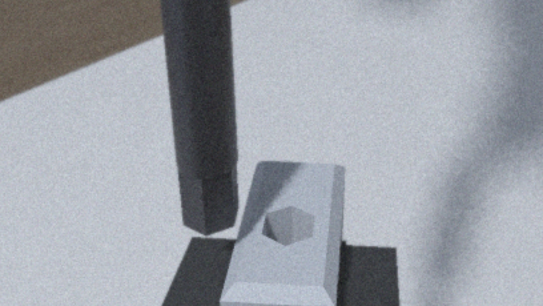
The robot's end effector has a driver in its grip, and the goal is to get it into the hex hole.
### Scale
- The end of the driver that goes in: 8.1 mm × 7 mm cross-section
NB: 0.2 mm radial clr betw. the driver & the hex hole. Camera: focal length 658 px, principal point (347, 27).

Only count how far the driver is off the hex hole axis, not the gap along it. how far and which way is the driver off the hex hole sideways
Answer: 10.9 mm left
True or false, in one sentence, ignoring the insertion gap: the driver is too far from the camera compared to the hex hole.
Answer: False, it is not too far from the camera.
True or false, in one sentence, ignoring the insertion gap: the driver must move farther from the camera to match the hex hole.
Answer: True, it must move farther from the camera.
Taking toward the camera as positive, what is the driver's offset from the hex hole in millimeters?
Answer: 1.9 mm
